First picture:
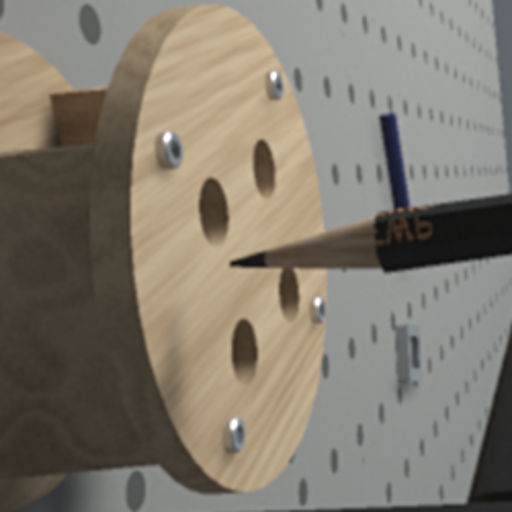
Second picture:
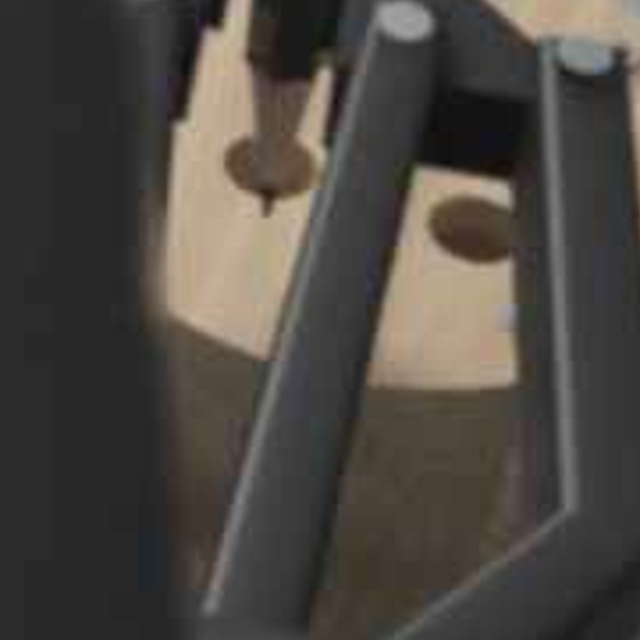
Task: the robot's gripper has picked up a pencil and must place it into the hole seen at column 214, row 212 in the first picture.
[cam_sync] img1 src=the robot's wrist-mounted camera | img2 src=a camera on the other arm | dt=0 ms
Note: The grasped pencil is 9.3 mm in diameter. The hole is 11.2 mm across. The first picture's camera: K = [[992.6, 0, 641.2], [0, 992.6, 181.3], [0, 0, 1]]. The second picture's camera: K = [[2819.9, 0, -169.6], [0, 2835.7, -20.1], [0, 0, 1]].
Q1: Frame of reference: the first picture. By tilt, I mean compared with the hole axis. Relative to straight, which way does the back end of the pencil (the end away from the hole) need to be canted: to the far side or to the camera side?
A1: Camera side

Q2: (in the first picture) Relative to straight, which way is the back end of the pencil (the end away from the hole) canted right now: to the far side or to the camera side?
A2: Far side

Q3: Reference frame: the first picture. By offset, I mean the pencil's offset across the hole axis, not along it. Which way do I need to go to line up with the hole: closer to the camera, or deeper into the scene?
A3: Deeper into the scene.

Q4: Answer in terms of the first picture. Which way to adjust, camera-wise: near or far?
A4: Far.

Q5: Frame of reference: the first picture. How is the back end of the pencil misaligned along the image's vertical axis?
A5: Tilted up

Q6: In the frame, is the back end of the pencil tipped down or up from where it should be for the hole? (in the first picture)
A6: up

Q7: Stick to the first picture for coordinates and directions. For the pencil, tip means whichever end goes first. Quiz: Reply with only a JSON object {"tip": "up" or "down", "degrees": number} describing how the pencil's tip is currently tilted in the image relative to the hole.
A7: {"tip": "down", "degrees": 3.0}

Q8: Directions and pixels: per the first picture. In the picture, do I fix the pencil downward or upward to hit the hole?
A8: Fix it upward in the picture.
